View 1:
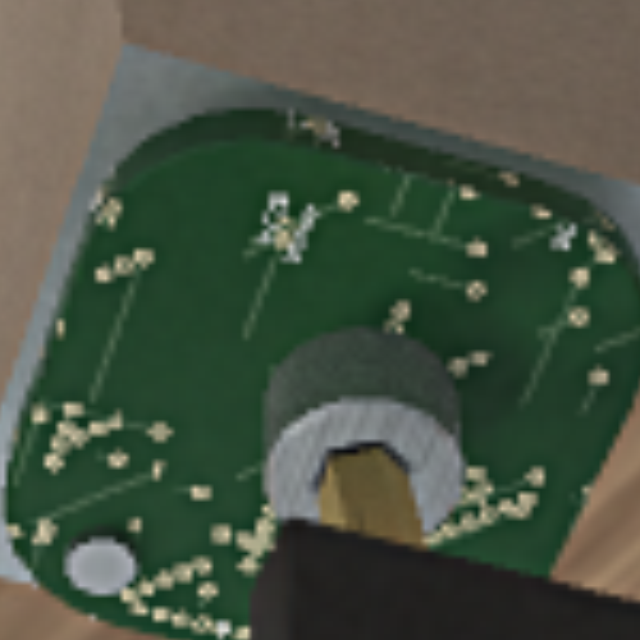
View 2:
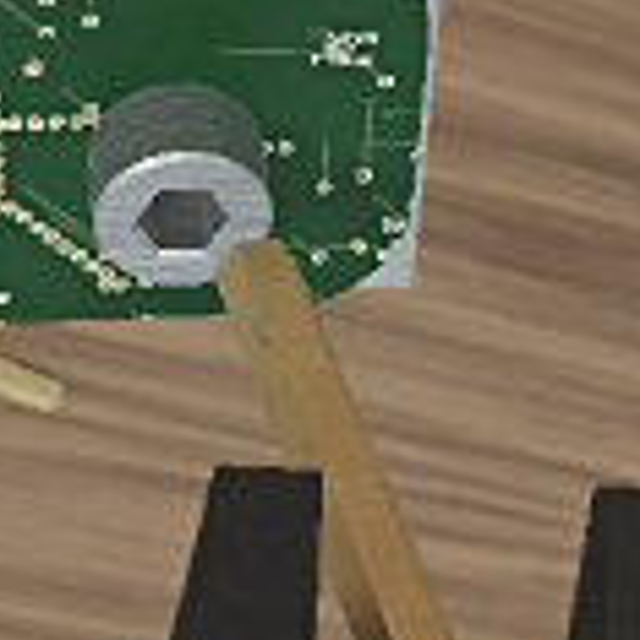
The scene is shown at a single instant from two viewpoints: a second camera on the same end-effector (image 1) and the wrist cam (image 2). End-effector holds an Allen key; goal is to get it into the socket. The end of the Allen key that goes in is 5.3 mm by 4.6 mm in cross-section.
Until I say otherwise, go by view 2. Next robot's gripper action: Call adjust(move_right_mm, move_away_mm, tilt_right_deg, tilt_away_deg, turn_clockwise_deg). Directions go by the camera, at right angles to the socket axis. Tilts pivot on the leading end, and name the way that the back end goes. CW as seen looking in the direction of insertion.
adjust(-4.0, 1.2, -10, -3, 0)
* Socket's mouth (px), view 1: [364, 482]
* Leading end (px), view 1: [362, 486]
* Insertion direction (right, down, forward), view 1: [-0.02, -0.56, 0.83]
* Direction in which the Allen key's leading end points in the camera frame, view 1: [-0.10, -0.41, 0.91]
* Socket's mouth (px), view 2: [183, 224]
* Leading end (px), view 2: [253, 263]
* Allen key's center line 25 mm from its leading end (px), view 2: [376, 570]
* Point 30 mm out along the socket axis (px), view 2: [220, 587]
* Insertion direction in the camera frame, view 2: [-0.11, -0.66, 0.74]
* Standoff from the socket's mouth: 5.6 mm
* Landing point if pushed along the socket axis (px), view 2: [245, 203]
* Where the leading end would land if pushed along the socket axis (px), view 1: [359, 424]
